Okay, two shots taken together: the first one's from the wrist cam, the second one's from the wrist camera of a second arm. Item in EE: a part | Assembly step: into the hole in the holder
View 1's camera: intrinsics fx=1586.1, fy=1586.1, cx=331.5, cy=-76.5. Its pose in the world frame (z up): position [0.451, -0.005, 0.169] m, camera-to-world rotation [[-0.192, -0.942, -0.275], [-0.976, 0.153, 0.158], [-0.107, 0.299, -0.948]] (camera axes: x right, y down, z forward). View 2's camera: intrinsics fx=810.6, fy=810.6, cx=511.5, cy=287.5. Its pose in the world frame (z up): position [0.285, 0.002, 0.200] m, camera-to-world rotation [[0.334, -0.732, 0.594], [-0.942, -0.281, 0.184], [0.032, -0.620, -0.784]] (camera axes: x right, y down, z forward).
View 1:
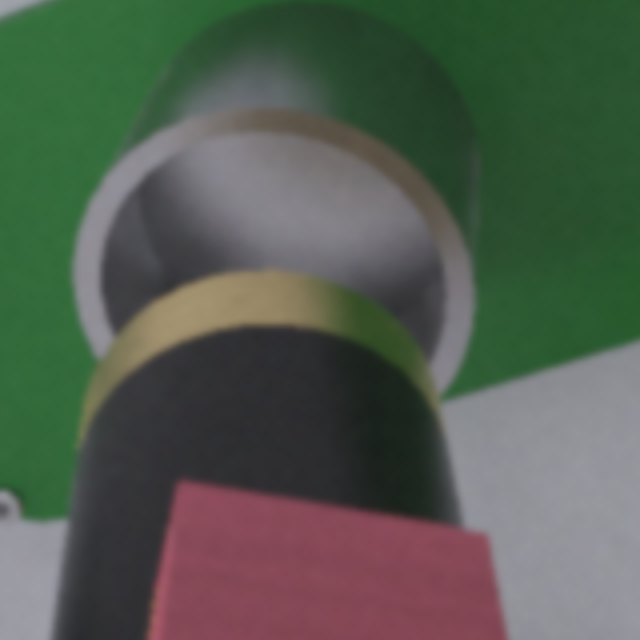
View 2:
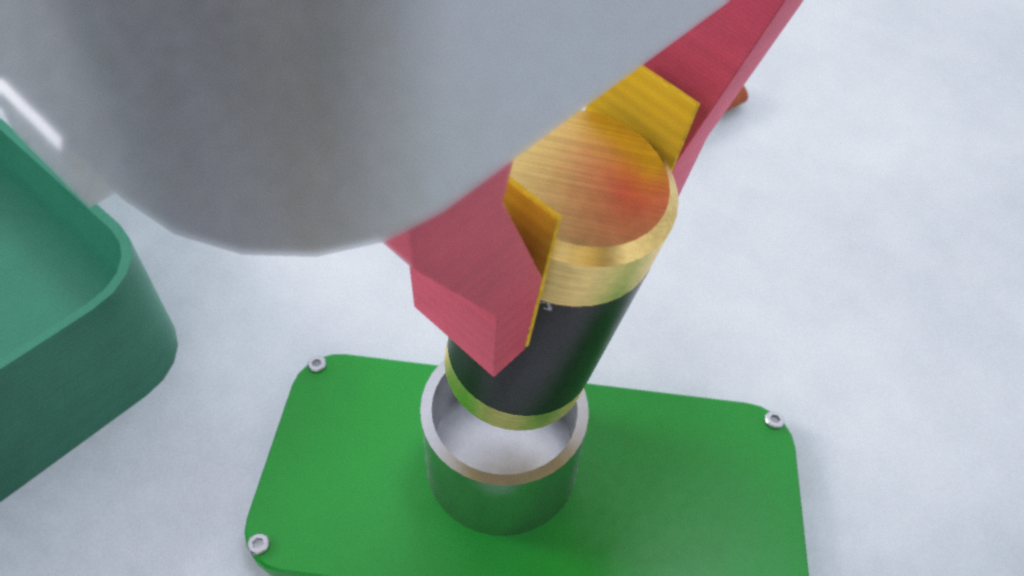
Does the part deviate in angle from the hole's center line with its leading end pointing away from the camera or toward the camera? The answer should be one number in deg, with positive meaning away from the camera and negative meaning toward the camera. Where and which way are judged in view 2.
6
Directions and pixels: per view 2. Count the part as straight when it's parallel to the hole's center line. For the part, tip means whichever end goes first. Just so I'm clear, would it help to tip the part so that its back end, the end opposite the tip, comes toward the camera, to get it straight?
No
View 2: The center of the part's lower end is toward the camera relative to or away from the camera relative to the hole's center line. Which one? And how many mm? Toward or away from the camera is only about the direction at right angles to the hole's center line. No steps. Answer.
toward, 1.2 mm
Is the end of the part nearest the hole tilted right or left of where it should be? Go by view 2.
left
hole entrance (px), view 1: [271, 292]
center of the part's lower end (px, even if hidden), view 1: [262, 412]
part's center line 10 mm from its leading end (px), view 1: [264, 489]
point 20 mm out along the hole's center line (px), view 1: [237, 415]
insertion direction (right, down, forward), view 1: [0.11, -0.30, 0.95]
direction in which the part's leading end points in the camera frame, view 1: [-0.06, -0.32, 0.94]
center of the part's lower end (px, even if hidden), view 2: [513, 367]
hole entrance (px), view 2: [504, 407]
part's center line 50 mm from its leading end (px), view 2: [563, 231]
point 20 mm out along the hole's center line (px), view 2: [507, 359]
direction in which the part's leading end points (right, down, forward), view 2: [-0.16, 0.53, 0.84]
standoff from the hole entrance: 18.8 mm
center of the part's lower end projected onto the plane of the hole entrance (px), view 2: [511, 411]
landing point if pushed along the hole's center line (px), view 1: [291, 297]
